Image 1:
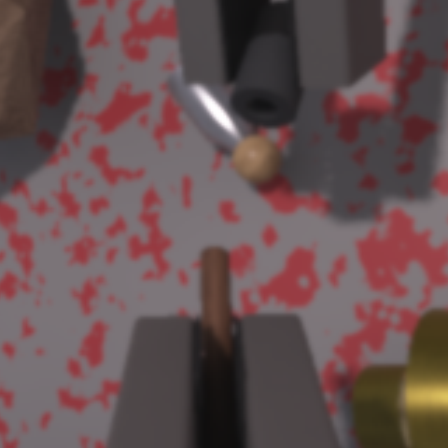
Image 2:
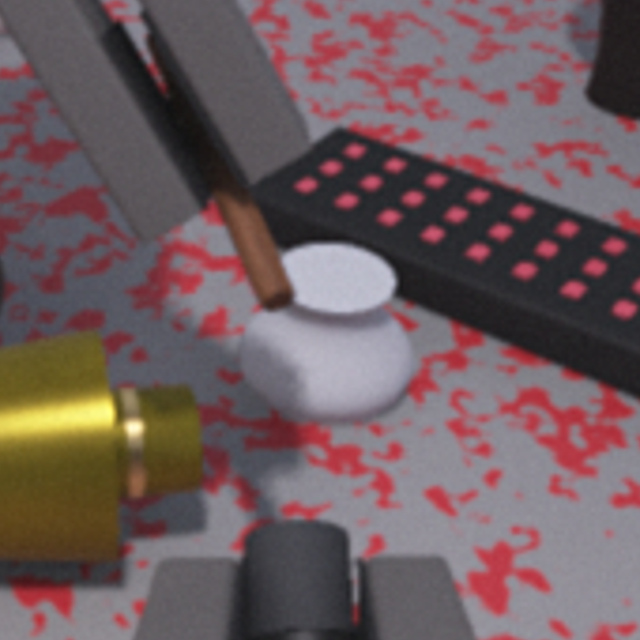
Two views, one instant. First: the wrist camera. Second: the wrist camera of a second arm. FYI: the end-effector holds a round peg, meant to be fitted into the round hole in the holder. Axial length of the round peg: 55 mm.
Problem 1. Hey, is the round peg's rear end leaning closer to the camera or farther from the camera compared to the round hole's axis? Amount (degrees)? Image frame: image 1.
3° closer
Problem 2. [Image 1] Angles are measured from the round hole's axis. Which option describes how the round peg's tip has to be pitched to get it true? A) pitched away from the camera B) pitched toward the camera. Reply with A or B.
B
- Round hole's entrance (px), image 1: (262,109)
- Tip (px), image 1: (214,252)
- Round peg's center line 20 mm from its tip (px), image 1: (218,354)
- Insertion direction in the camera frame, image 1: [0.33, -0.82, 0.47]
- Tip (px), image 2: (279,301)
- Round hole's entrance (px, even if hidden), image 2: (295,534)
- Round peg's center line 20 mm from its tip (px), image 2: (232,196)
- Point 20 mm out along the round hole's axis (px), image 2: (285,392)
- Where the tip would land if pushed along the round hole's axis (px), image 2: (295,534)
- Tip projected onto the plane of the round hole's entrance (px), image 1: (262,109)
